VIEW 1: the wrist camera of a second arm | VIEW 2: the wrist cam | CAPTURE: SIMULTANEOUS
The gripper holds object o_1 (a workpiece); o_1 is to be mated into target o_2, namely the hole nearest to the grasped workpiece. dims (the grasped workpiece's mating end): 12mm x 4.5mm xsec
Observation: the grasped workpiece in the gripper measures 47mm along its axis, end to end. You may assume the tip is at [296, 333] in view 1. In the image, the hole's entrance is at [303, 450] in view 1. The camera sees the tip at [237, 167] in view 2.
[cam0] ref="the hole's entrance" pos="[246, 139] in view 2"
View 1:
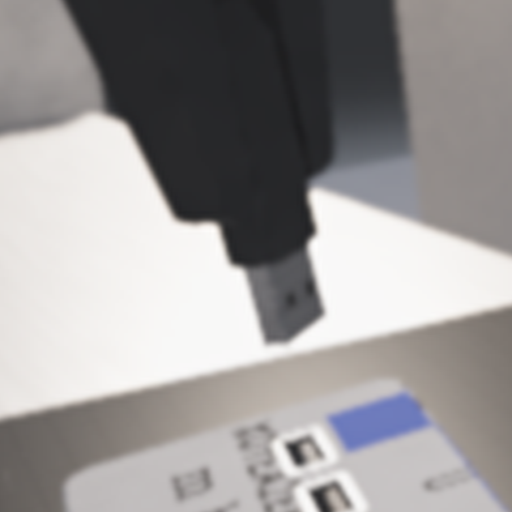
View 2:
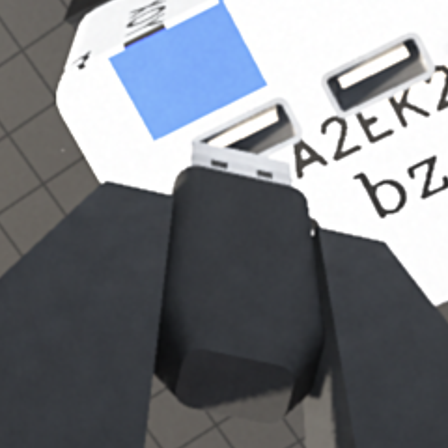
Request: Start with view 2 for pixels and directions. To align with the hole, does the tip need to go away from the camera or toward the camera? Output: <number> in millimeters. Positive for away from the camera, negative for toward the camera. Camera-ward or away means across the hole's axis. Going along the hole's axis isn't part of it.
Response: +2.9
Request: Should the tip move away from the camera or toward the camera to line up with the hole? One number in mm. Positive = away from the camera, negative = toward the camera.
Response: +2.9
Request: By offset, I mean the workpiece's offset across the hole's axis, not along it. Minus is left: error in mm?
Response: -1.4 mm
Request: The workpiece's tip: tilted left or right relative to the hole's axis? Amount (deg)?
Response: Right, 2 degrees
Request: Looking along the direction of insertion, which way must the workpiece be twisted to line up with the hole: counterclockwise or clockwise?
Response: counterclockwise
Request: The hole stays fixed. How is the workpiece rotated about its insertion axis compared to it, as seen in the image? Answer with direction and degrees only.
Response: clockwise 40 degrees
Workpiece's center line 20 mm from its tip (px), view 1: [261, 197]
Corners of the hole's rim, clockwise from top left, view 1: [278, 441], [313, 431], [330, 460], [294, 471]
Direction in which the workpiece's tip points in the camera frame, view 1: [0.20, 0.95, 0.26]
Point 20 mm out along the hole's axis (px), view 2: [251, 199]
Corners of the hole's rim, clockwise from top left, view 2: [193, 143], [280, 101], [298, 134], [212, 176]
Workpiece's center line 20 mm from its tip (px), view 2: [236, 242]
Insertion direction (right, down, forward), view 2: [-0.03, -0.23, 0.97]
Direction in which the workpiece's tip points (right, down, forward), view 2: [0.00, -0.25, 0.97]
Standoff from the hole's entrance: 17.3 mm
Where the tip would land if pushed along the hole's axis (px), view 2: [234, 119]
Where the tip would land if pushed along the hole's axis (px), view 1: [325, 443]
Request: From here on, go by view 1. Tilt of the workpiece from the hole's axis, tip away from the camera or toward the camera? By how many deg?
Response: Toward, 2 degrees
